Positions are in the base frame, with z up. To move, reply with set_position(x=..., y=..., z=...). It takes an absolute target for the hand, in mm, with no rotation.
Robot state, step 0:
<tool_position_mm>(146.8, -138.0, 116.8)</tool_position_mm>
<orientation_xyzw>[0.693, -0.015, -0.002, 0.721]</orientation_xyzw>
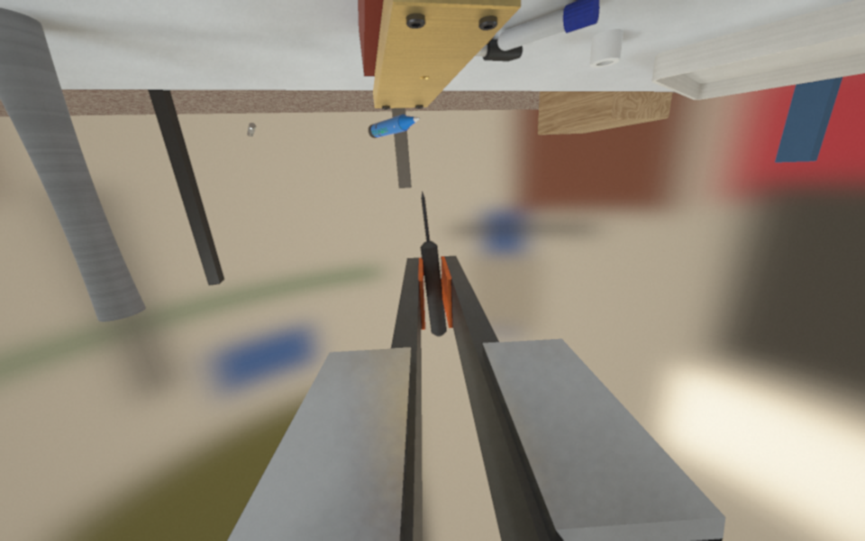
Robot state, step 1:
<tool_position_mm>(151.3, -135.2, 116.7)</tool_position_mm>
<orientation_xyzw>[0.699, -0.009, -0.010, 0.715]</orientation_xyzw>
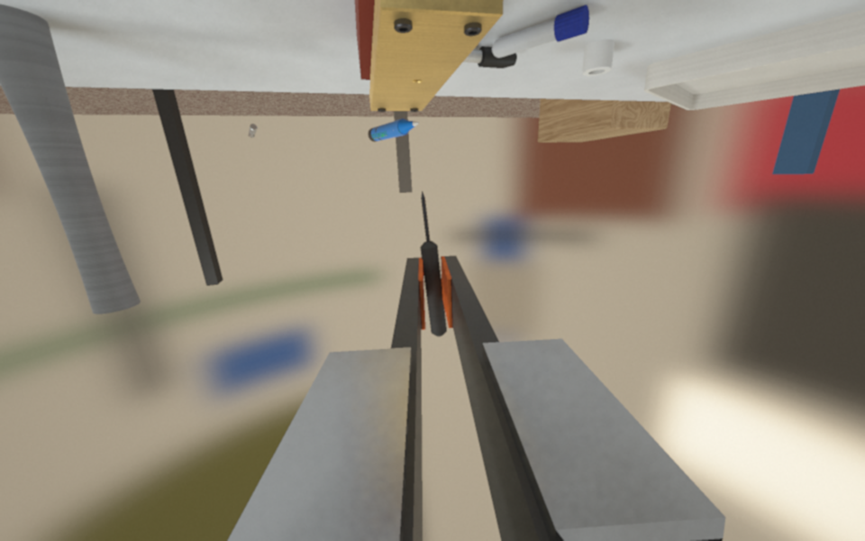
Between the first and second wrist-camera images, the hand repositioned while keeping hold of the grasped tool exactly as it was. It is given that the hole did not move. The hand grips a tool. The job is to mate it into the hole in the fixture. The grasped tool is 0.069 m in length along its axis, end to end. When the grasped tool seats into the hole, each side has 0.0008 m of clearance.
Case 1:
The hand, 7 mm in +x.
set_position(x=158.3, y=-135.2, z=116.7)
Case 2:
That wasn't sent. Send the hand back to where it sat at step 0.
set_position(x=146.8, y=-138.0, z=116.8)
